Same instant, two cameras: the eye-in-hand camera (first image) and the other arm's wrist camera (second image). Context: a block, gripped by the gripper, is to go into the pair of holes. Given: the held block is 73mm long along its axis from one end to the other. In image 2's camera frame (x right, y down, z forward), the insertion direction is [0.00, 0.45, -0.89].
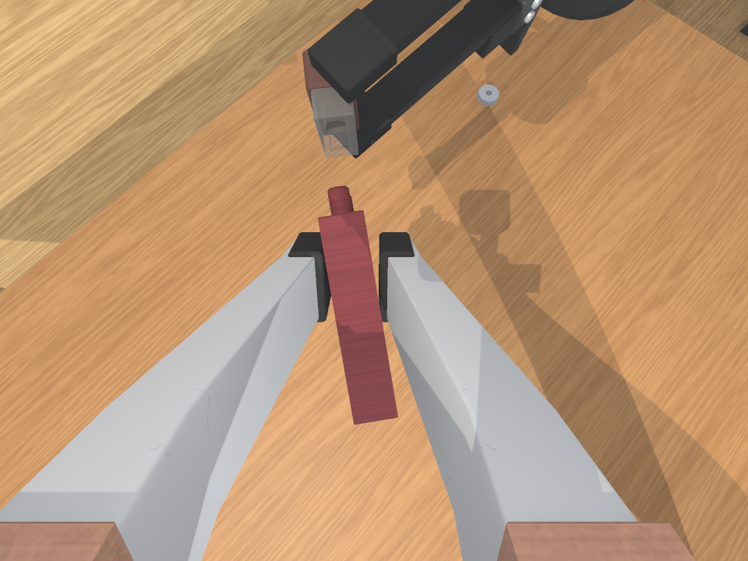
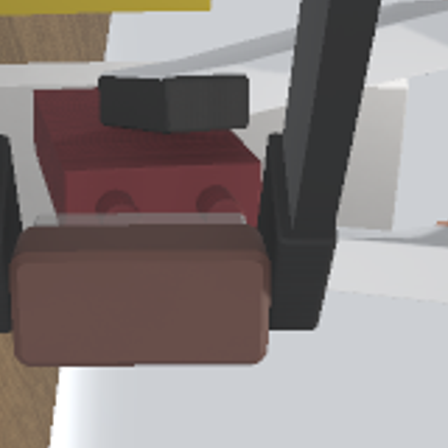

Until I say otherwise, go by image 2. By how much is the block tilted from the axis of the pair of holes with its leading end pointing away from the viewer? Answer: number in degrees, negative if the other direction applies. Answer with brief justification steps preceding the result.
Leading end at (175, 221)
50 mm back along its center line: (127, 142)
If it were straight, that would be at (167, 153)
The difference has a component of 13.6 px toward the viewer
At about 4.64 px/mm, that's 13.6 / 4.64 = 2.9 mm
Its back end leans asin(2.9 / 50) = 3° that way, so its leading end points away from the viewer
=> +3

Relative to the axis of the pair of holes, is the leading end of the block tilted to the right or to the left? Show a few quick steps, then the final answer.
Leading end at (175, 221)
50 mm back along its center line: (127, 142)
If it were straight, that would be at (167, 153)
The difference has a component of 39.4 px to the left
At about 4.8 px/mm, that's 39.4 / 4.8 = 8.2 mm
Its back end leans asin(8.2 / 50) = 9° that way, so its leading end points to the right
=> right

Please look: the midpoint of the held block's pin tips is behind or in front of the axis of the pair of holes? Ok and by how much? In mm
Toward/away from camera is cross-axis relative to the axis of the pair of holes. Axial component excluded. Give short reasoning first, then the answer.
Image 2: leading end at (175, 221), pair of holes at (139, 255)
Image 1: leading end at (339, 192), pair of holes at (338, 138)
Let g be the gap along the axis, d the offset away from image 2's camera, and s the offset to the right in image 2
s ≈ 5.9 mm
In image 2 it looks 5.7 mm out along the axis: 0.31 g - 0.95 d + 0.05 s = 5.7
In image 1 it looks 17.1 mm out along the axis: 0.9 g - 0.45 s = 17.1
Solving: g = 22.0 mm, d = 1.5 mm
=> 1.5 mm behind
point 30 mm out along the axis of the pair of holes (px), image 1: (347, 219)
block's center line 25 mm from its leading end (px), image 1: (352, 264)
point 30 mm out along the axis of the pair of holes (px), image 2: (139, 201)
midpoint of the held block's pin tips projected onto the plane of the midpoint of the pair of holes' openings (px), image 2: (179, 263)
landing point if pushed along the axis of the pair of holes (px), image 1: (333, 131)
